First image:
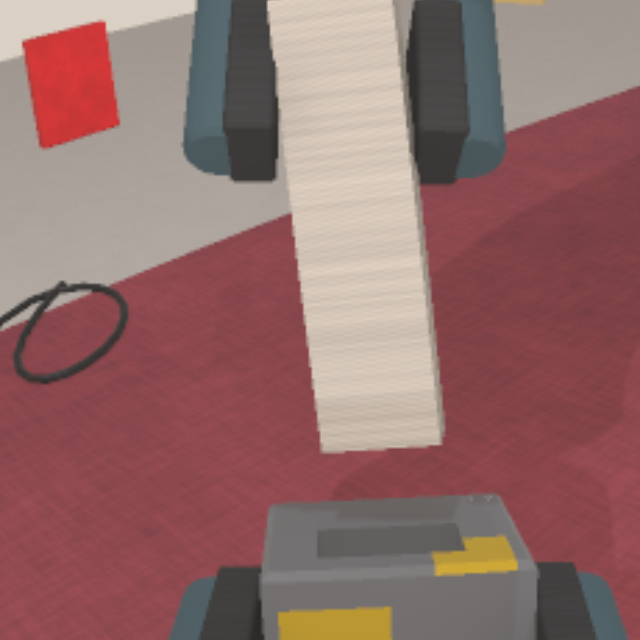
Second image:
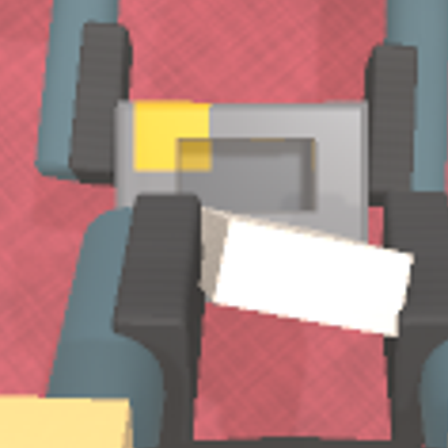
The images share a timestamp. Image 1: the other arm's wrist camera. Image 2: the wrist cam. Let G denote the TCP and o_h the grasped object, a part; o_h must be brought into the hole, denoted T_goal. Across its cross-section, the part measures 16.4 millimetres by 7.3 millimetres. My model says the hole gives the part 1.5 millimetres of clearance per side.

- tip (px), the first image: [384, 441]
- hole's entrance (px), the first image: [389, 540]
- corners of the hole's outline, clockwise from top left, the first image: [317, 529], [456, 523], [466, 550], [317, 558]
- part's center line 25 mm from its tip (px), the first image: [363, 263]
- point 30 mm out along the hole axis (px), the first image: [383, 318]
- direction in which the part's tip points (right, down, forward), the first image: [0.11, 0.97, 0.21]
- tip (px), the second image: [245, 244]
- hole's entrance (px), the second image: [246, 175]
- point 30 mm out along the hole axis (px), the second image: [249, 174]
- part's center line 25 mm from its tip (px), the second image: [267, 255]
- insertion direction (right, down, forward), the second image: [-0.03, 0.20, 0.98]
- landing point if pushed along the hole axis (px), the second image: [245, 241]
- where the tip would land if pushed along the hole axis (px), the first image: [386, 516]
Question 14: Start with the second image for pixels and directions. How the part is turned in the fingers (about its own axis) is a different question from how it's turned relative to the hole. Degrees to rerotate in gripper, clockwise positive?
-12°
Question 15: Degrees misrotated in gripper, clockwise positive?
+12°
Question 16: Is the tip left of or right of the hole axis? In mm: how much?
0.2 mm left
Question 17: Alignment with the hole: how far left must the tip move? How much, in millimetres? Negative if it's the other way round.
-0.2
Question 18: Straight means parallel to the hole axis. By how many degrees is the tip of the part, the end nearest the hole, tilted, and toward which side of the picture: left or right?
5° to the left
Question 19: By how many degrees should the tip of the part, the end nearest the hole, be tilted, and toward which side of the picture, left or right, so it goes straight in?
5° to the right
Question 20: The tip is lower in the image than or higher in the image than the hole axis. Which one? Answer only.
lower
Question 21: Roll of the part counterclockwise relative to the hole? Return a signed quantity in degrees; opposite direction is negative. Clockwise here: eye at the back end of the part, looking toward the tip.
-12
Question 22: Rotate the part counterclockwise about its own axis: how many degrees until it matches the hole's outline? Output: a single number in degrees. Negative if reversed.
12
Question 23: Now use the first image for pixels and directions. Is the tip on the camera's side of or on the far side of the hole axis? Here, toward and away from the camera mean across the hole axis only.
far side
